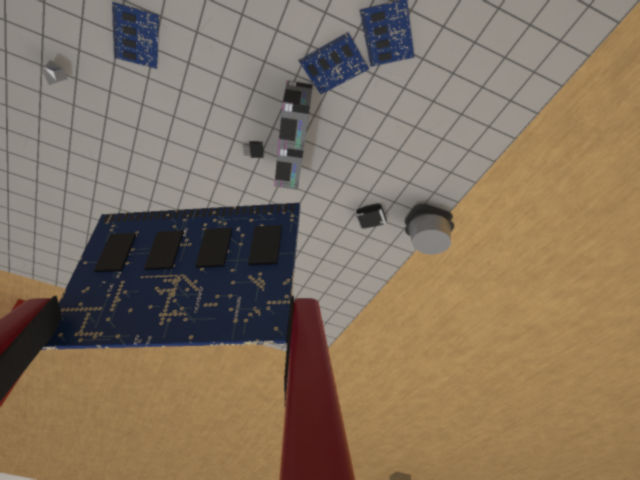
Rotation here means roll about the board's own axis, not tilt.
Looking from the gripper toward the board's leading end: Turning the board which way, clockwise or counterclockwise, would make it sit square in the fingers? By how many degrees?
clockwise, 7 degrees
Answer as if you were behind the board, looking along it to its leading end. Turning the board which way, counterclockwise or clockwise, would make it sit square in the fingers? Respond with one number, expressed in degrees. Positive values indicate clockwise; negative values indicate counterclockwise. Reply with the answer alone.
7
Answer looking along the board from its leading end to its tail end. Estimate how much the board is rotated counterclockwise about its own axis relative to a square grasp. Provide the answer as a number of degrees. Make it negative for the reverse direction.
-7
